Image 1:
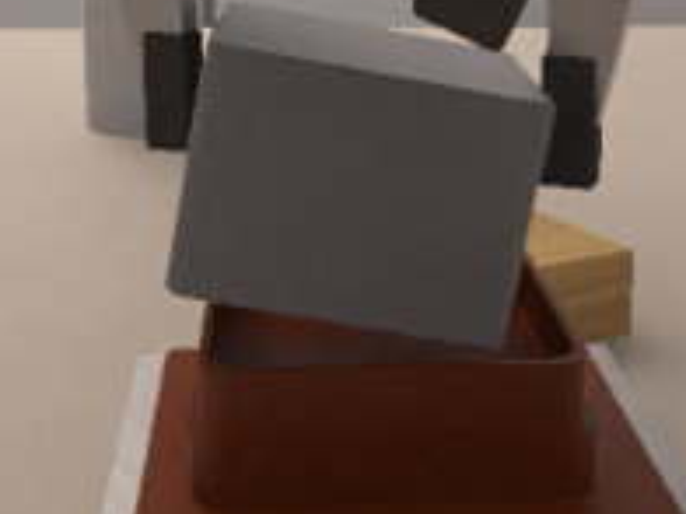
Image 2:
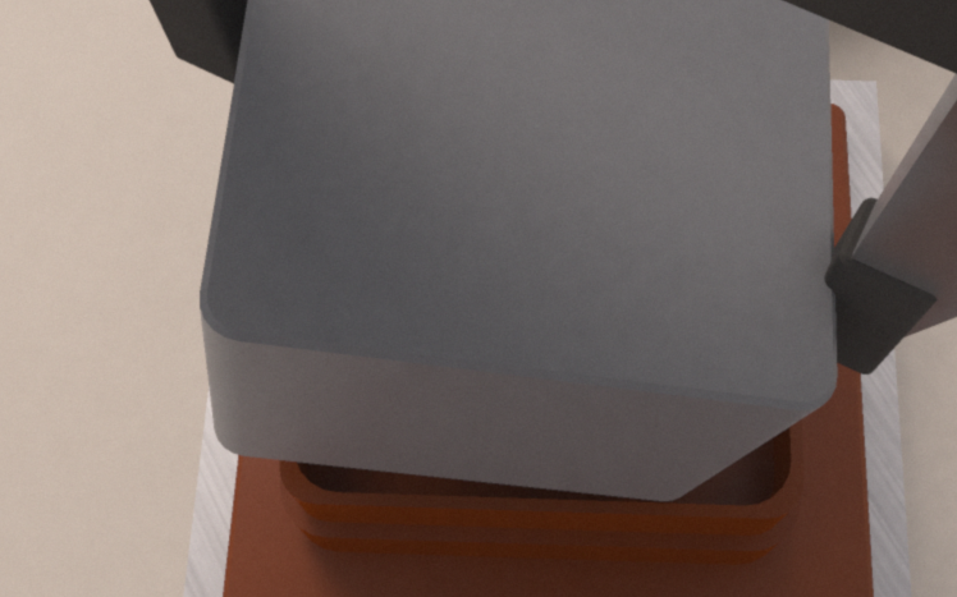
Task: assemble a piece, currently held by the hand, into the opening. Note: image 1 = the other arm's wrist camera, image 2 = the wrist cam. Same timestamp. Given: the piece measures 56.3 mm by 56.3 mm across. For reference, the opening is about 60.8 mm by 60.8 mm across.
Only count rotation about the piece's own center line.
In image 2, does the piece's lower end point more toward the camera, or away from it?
Away
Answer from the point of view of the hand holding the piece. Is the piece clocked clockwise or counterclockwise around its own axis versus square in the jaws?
Counterclockwise
